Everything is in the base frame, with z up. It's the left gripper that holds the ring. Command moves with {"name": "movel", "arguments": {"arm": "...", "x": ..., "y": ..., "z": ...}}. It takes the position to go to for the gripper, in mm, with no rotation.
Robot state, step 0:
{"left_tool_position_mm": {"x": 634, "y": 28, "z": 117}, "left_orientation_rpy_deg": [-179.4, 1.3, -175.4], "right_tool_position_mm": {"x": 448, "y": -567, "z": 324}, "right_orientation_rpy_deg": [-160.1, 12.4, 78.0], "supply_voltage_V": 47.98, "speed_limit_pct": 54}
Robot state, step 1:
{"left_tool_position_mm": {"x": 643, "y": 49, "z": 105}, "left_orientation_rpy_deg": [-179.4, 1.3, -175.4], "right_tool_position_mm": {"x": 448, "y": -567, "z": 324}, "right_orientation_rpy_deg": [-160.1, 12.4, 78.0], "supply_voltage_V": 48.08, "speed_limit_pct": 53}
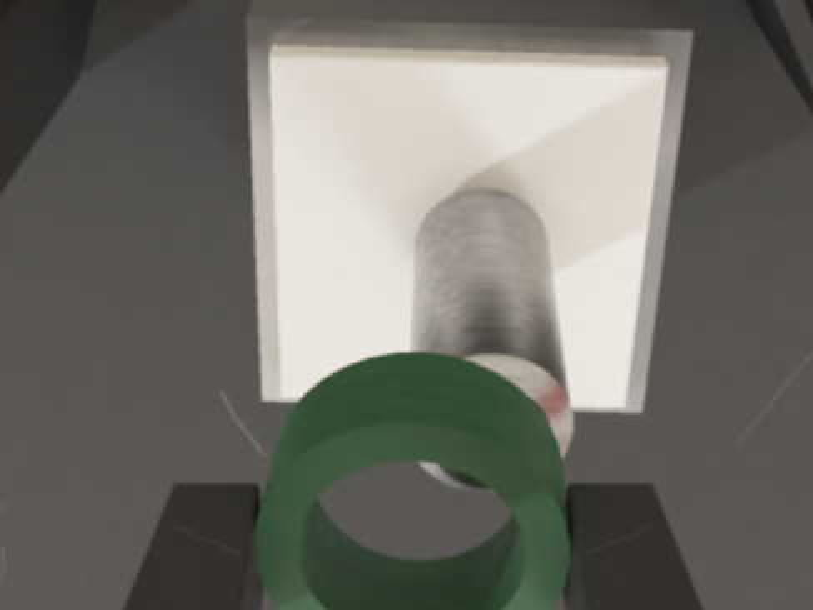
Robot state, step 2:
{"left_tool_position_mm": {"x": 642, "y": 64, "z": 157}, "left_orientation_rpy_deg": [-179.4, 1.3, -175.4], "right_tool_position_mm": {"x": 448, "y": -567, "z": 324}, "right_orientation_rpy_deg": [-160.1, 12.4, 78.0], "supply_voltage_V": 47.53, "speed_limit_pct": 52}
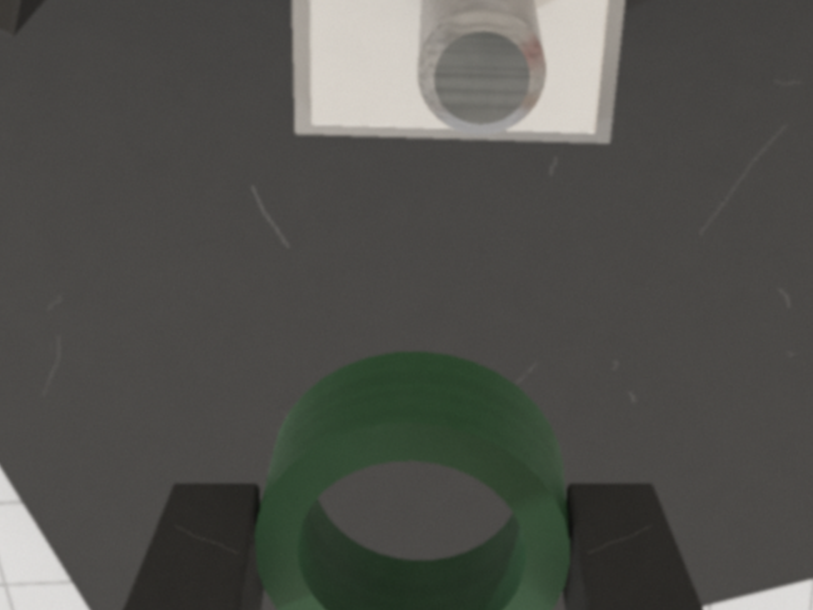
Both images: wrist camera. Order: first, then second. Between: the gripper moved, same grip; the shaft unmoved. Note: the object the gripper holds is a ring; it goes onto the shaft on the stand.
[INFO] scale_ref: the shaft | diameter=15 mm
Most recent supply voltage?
47.53 V

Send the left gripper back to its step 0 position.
{"name": "movel", "arguments": {"arm": "left", "x": 634, "y": 28, "z": 117}}
